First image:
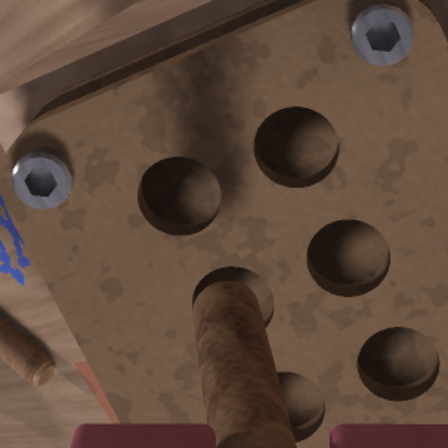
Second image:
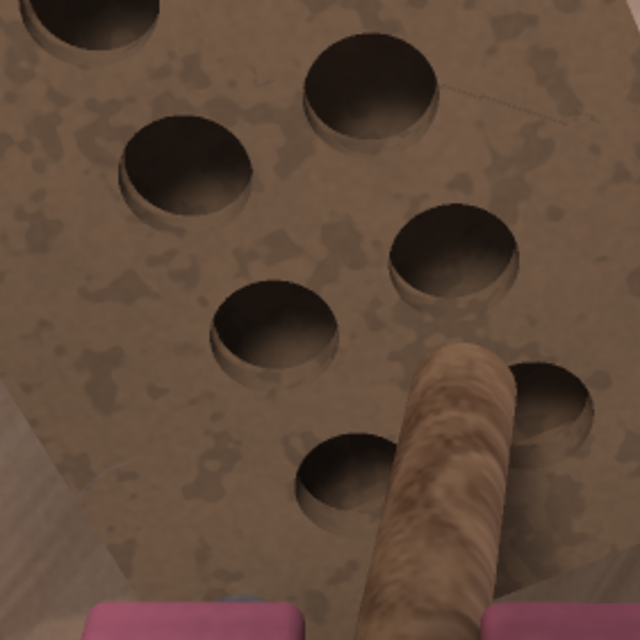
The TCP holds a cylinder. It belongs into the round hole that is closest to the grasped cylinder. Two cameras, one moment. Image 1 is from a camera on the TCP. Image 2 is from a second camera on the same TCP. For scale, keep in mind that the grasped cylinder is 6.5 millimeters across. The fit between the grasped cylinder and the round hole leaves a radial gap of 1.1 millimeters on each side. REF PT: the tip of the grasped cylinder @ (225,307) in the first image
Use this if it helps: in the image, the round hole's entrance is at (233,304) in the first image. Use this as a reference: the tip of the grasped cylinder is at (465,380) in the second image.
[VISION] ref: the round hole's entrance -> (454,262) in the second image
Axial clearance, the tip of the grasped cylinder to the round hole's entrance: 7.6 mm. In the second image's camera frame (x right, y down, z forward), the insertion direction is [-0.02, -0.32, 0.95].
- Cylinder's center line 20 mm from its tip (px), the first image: (250,436)

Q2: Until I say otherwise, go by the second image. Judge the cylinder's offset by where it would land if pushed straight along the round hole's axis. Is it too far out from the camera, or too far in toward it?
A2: Too far out from the camera, 3.9 mm.

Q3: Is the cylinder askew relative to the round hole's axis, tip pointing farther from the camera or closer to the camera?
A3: Farther

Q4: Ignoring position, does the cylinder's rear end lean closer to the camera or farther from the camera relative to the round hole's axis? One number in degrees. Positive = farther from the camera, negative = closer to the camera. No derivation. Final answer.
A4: -2
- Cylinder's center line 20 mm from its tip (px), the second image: (426,606)
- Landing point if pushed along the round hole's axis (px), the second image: (456,314)
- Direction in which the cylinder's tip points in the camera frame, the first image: [-0.13, -0.21, 0.97]
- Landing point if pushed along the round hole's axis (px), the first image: (230,270)
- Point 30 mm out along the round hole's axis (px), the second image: (497,582)

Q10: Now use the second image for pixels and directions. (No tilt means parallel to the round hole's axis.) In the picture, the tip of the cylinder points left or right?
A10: right
